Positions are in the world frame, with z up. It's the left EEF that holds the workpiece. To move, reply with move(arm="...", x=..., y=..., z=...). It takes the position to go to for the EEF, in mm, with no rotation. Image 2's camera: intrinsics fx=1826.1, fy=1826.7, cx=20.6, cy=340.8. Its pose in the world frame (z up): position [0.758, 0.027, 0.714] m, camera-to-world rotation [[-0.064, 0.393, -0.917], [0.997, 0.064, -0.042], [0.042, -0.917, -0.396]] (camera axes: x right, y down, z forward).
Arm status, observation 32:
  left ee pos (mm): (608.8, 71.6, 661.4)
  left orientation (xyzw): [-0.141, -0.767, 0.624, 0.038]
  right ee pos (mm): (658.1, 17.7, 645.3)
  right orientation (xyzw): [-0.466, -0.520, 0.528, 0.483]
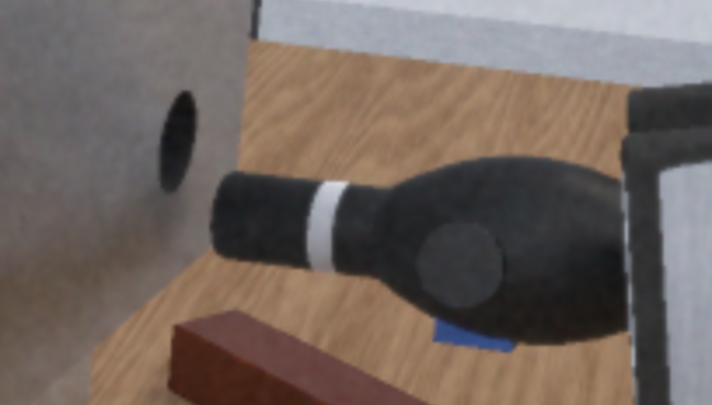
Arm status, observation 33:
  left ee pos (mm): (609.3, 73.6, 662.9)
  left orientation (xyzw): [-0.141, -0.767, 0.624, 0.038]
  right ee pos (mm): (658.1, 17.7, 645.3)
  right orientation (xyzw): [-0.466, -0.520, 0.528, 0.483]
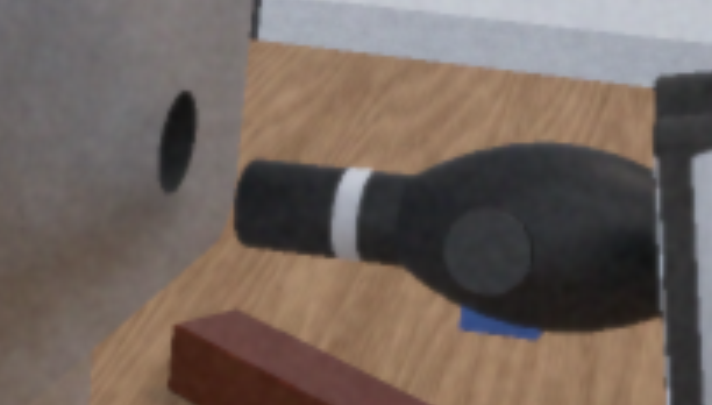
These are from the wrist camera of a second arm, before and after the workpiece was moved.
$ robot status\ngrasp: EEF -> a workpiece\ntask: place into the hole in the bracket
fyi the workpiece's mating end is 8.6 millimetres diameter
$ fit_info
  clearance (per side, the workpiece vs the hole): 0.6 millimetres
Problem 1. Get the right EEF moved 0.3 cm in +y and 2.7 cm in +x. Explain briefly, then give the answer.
Now at (658.1, 17.7, 645.3)
Move by (27.0, 3.0, 0.0)
x: 658.1 + 27.0 = 685.1
y: 17.7 + 3.0 = 20.7
z: 645.3 + 0.0 = 645.3
So: move(arm="right", x=685.1, y=20.7, z=645.3)
